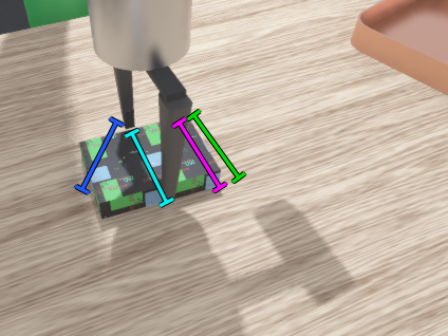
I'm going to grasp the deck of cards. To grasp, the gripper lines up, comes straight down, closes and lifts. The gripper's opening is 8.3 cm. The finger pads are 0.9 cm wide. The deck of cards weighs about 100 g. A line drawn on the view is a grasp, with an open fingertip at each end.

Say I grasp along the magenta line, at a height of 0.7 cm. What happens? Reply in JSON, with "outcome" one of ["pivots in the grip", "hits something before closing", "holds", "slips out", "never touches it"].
{"outcome": "holds"}
